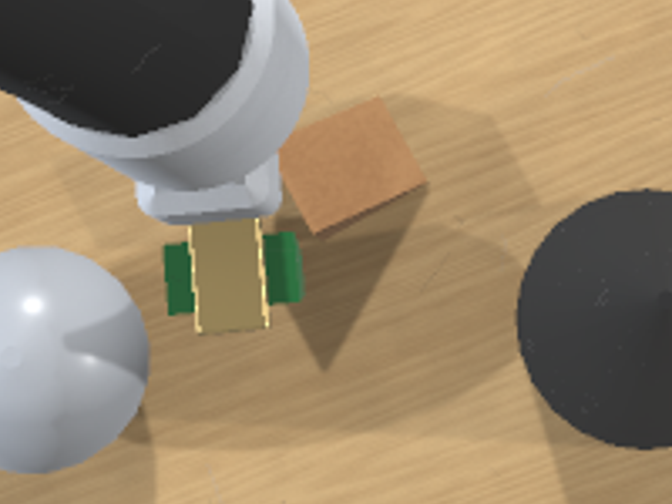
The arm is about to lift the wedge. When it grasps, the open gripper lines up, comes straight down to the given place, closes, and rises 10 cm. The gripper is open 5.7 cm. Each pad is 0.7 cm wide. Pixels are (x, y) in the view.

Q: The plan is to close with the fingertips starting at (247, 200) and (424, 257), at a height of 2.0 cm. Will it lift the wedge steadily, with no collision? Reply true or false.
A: false
